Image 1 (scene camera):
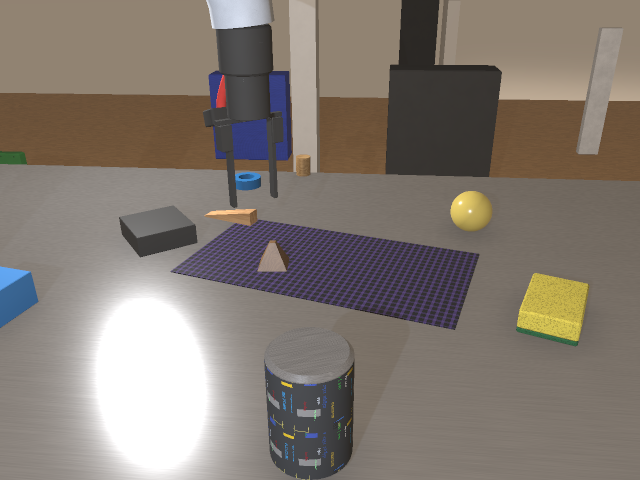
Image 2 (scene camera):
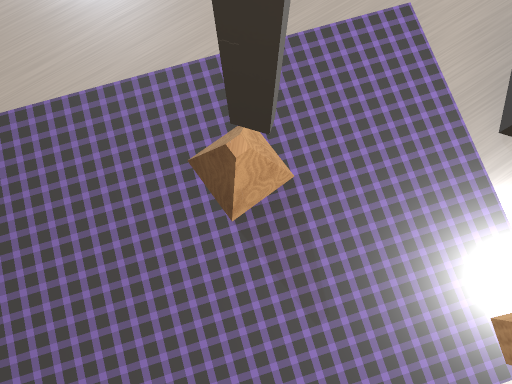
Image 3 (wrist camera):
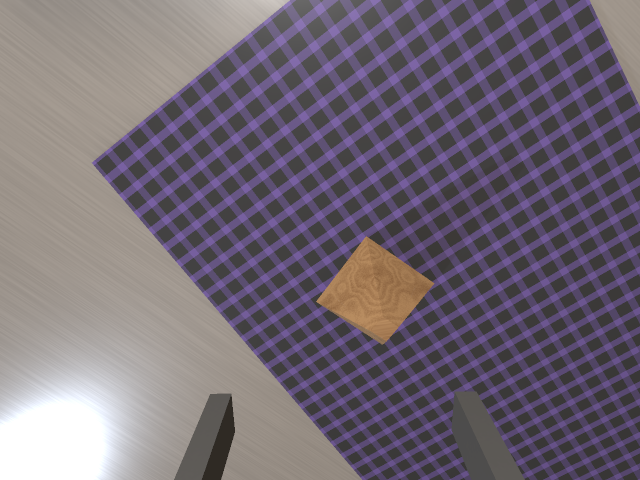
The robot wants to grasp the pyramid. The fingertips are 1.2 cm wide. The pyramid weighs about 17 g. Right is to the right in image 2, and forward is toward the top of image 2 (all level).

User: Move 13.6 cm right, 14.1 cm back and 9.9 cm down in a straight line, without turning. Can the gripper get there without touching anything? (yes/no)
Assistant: no
